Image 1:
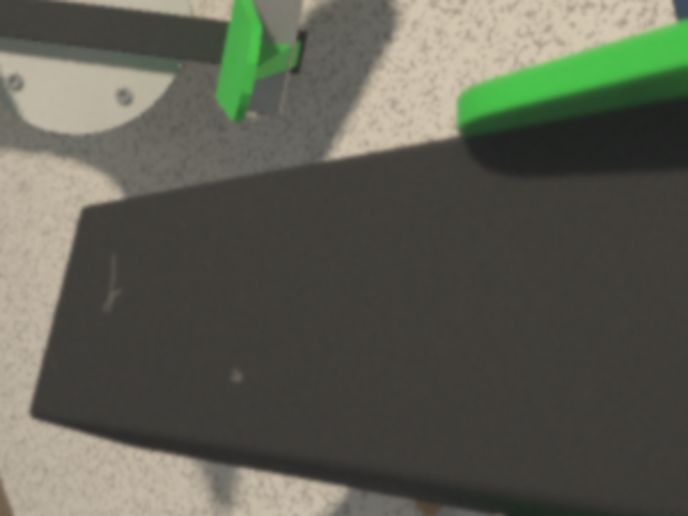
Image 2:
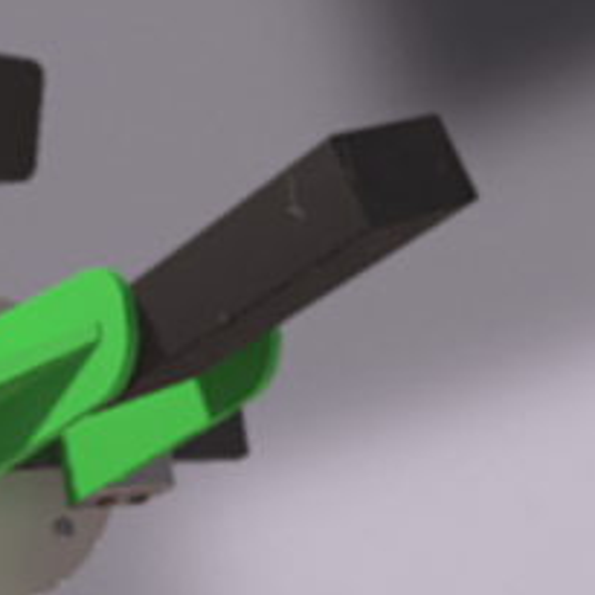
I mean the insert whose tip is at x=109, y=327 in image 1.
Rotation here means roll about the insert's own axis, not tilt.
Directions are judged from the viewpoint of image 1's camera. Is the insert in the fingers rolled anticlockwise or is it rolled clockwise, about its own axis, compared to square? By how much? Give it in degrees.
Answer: clockwise, 15.8°
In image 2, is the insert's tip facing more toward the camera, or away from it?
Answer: toward
